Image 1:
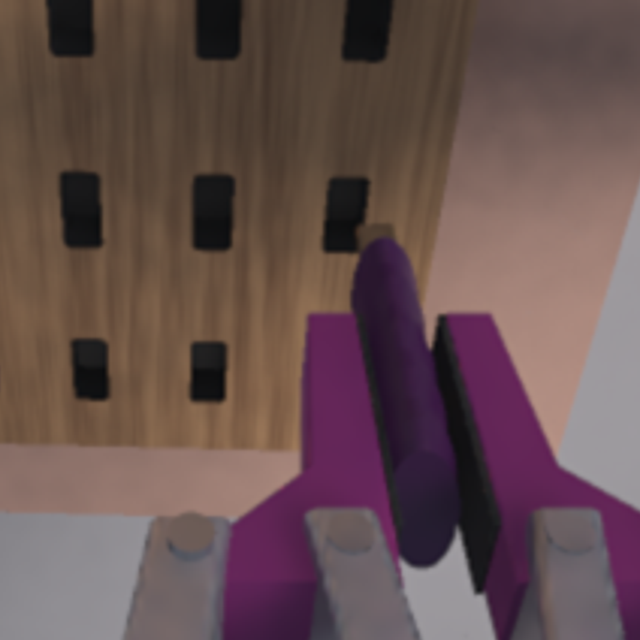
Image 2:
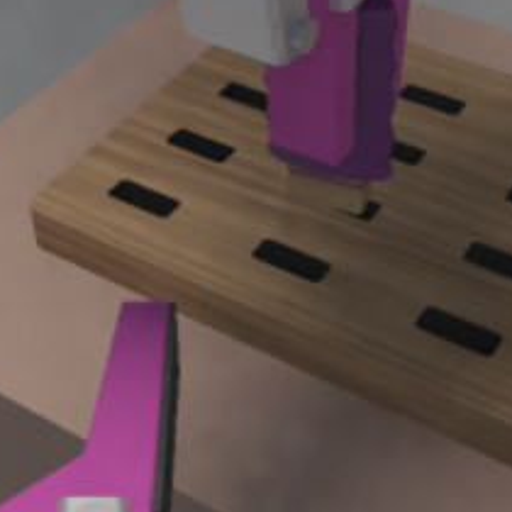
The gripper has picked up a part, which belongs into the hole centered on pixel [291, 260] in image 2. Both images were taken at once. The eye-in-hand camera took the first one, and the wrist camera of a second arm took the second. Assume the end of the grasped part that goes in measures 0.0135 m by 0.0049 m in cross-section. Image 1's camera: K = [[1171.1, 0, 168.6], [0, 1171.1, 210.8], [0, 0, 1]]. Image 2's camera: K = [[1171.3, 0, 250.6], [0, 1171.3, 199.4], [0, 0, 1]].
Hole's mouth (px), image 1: (345,216)
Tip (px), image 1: (376,260)
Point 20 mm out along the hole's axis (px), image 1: (357,304)
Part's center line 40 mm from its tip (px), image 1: (421,507)
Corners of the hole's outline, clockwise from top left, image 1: (328,175), (371,176), (361,254), (320,253)
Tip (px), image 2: (329,197)
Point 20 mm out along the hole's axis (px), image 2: (292,178)
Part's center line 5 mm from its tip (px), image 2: (329,175)
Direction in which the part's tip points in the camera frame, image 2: [0.05, 0.76, 0.65]
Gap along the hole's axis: 2.05 cm
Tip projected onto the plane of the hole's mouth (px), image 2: (326,282)
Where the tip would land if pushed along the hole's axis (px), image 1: (361,170)
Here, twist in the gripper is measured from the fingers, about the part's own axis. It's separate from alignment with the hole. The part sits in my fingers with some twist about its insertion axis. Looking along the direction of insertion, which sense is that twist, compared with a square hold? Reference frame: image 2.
Counterclockwise
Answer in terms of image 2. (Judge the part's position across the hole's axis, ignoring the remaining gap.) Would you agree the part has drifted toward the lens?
Yes
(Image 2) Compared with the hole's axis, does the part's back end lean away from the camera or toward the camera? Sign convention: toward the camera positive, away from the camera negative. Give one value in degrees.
0
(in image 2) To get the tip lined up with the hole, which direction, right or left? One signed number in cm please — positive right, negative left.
-0.67
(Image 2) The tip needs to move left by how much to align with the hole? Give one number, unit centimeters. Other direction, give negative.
0.67
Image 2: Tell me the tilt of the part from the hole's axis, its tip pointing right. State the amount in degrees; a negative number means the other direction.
2
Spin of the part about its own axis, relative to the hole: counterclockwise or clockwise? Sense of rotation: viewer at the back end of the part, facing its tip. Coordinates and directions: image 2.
Counterclockwise
